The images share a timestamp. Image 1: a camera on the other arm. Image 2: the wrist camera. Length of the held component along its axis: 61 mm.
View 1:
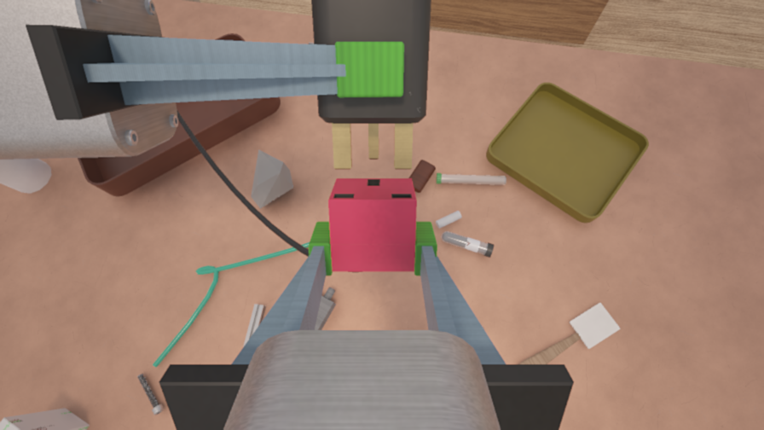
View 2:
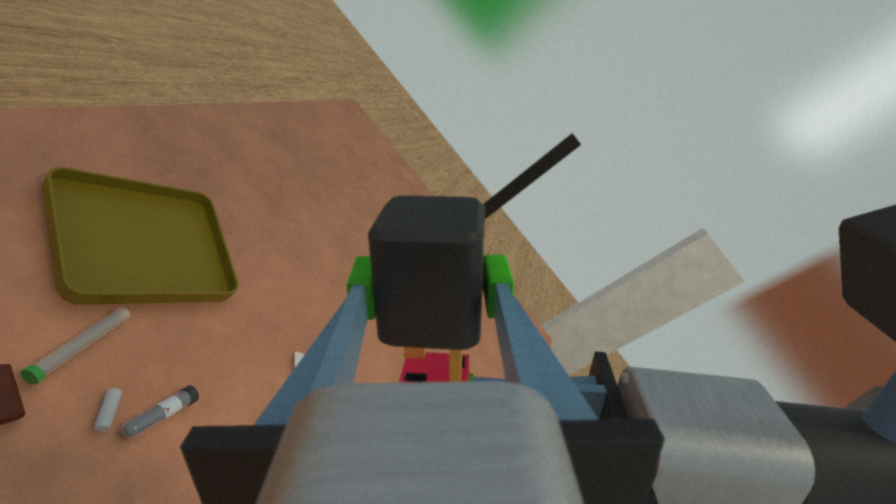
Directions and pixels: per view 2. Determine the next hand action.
It's lined up and straight, so slide it straight in.
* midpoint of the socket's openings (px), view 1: (373, 187)
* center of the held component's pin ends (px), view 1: (373, 161)
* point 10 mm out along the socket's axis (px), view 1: (373, 163)
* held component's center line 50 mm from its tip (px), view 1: (372, 19)
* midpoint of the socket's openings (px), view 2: (433, 378)
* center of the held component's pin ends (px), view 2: (433, 357)
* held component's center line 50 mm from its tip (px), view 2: (431, 242)
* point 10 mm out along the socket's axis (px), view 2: (433, 359)
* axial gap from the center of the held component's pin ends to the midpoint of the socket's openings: 10.9 mm
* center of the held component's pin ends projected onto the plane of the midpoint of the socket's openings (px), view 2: (434, 378)
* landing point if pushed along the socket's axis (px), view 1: (373, 188)
